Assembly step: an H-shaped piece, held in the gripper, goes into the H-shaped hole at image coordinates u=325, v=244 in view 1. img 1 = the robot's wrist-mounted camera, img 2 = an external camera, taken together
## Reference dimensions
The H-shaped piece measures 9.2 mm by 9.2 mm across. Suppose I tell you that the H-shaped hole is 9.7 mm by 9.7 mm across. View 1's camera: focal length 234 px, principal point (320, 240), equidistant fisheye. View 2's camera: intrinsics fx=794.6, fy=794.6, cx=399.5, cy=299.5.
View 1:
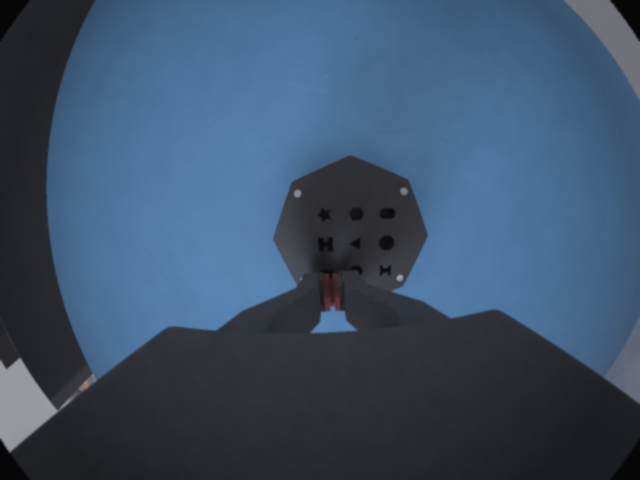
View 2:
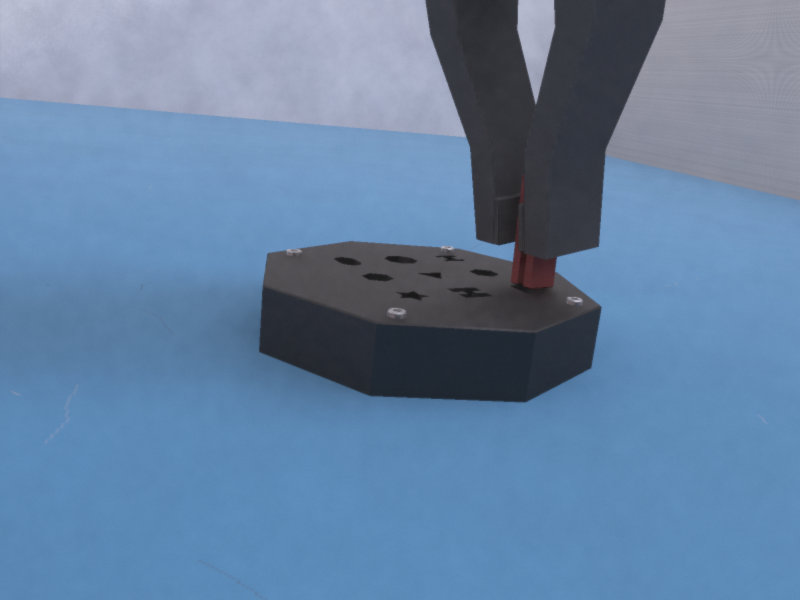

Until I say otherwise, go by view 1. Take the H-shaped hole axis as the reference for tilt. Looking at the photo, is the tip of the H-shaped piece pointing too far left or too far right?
It's pointing too far left.

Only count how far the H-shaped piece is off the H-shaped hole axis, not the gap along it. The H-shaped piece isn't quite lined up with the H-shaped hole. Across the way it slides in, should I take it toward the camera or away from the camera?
toward

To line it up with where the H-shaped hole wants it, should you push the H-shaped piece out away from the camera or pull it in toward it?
Pull in

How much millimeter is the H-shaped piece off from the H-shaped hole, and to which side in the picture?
5 mm to the right
